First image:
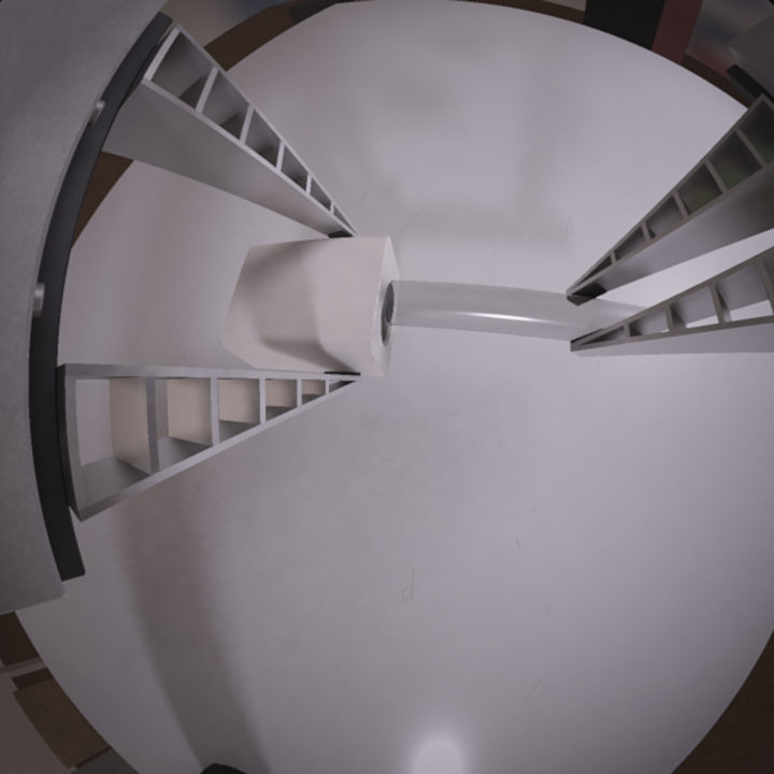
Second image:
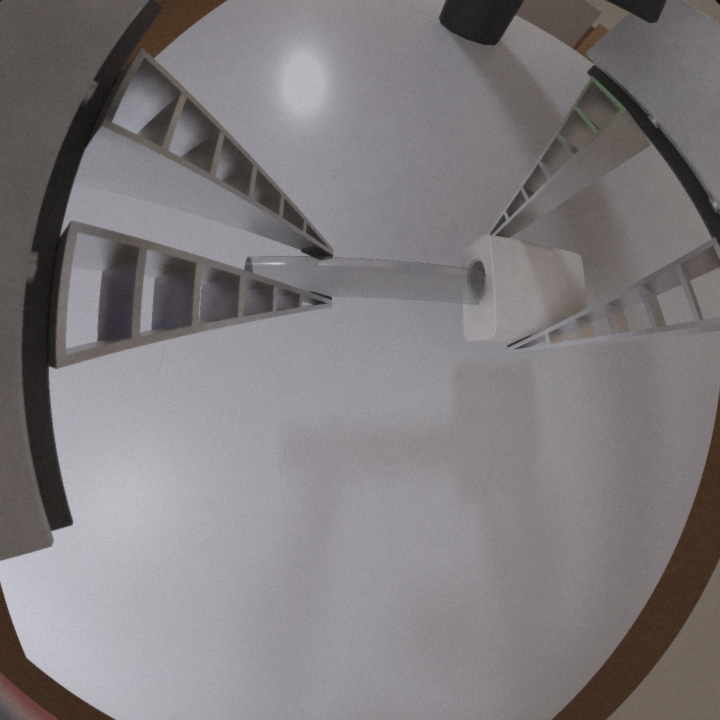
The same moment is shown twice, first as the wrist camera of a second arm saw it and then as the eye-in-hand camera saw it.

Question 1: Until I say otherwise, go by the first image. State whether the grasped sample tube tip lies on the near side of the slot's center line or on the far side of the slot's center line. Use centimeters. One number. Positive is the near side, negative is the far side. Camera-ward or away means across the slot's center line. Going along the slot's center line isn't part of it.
+0.12
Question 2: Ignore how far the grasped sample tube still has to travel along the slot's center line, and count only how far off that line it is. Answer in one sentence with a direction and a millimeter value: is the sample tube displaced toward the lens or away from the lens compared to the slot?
It is displaced 1.2 mm toward the lens.
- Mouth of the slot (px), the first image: (386, 320)
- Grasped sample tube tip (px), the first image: (389, 302)
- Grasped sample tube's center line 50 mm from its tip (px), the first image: (534, 313)
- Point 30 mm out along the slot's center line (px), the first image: (472, 325)
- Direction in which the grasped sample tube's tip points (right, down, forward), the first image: [-0.97, -0.09, 0.20]
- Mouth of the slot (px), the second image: (475, 278)
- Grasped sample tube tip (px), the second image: (477, 287)
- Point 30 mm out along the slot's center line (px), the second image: (412, 273)
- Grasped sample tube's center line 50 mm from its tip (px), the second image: (364, 278)
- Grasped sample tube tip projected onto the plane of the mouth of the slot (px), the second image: (480, 287)
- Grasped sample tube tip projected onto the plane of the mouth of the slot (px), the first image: (386, 302)
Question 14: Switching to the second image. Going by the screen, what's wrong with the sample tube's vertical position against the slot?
It's low
